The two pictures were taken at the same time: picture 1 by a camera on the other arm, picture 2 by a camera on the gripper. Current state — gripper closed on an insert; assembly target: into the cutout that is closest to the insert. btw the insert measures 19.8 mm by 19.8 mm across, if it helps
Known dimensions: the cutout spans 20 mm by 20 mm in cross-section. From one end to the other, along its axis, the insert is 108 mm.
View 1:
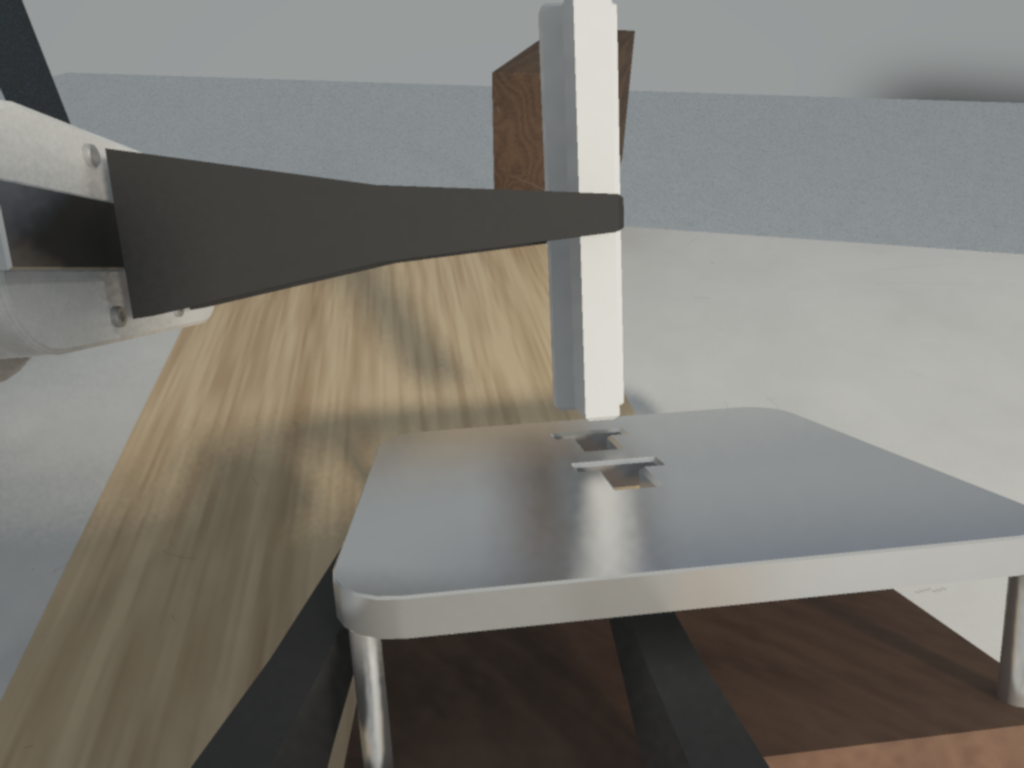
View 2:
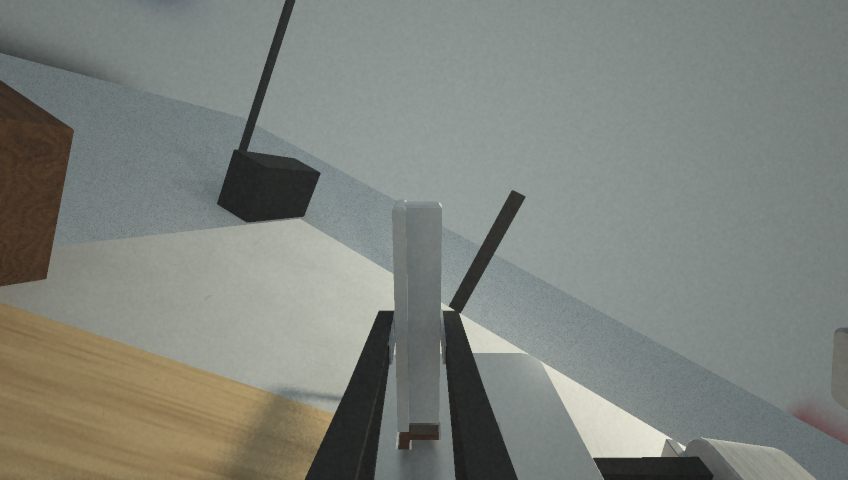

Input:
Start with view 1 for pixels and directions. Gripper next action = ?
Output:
It's lined up and straight, so push it straight in.
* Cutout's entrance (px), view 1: (594, 439)
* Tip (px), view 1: (594, 412)
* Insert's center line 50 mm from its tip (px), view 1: (589, 231)
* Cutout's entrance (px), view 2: (419, 430)
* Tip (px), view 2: (418, 417)
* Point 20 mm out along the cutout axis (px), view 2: (418, 397)
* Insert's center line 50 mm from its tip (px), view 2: (418, 328)
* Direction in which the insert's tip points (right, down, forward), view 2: [0.00, 0.96, 0.27]
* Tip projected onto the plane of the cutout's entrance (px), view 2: (419, 430)
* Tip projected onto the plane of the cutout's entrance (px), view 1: (594, 439)
